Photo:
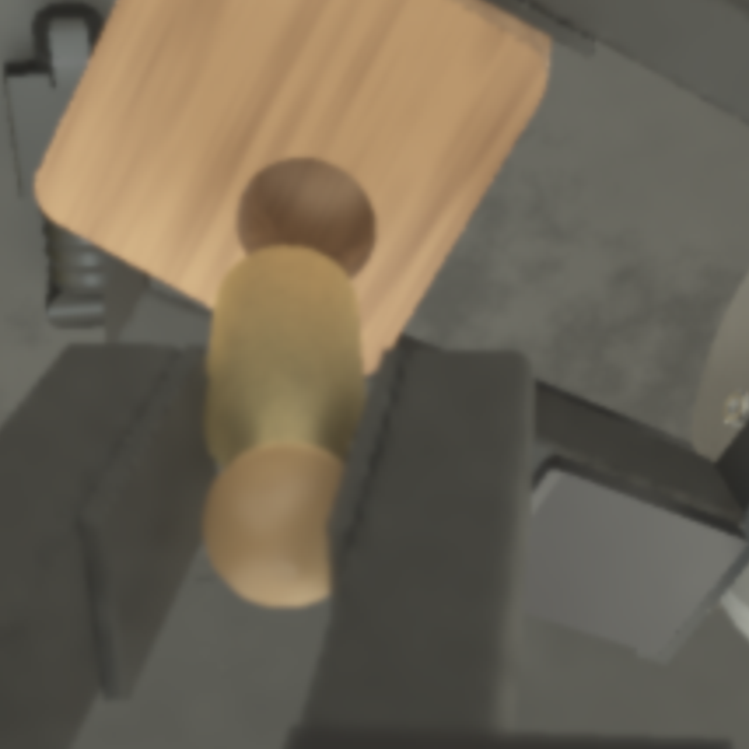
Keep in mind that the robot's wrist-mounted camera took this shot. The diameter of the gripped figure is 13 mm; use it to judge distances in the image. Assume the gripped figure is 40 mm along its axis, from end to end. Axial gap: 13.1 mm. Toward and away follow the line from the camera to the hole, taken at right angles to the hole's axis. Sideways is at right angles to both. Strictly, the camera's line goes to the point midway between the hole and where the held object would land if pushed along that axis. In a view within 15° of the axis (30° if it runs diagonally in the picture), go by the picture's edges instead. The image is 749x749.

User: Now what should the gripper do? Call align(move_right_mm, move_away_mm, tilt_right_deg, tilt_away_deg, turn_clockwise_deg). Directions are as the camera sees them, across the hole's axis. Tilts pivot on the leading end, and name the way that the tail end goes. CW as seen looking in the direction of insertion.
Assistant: align(-1.9, -2.8, -11, 1, 0)
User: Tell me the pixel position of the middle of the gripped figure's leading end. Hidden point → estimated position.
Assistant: (286, 308)
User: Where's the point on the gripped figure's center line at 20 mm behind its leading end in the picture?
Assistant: (286, 422)
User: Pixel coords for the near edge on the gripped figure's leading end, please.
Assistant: (315, 254)
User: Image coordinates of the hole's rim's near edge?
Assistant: (337, 166)
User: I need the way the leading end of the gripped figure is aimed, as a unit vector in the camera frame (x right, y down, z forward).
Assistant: [-0.12, -0.49, 0.86]
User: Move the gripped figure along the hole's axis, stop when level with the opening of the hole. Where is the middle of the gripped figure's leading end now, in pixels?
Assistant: (311, 259)
